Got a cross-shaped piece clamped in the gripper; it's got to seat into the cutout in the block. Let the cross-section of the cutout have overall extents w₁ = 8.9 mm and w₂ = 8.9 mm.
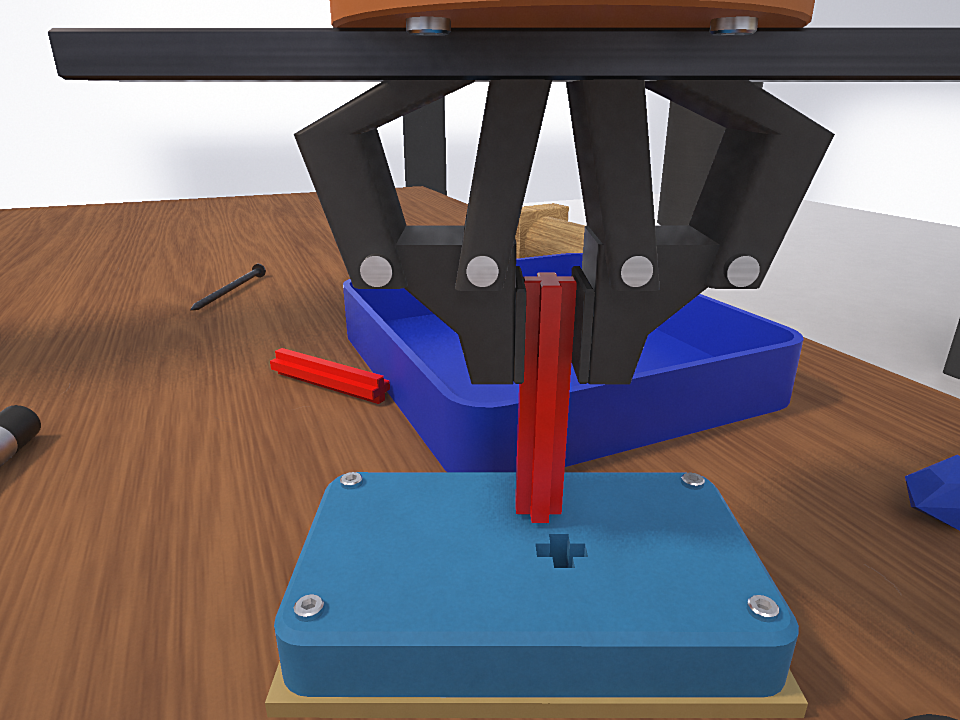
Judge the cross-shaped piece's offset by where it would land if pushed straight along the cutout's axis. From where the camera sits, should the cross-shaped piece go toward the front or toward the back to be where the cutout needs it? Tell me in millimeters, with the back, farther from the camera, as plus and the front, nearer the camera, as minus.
-9.6 mm
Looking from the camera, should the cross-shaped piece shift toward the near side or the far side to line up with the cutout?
Near side
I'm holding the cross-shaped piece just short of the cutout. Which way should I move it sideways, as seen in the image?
Right.
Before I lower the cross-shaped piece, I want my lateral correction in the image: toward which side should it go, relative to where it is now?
The right.
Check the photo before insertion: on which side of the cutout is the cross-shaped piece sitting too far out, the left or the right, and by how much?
The left, 4.6 mm
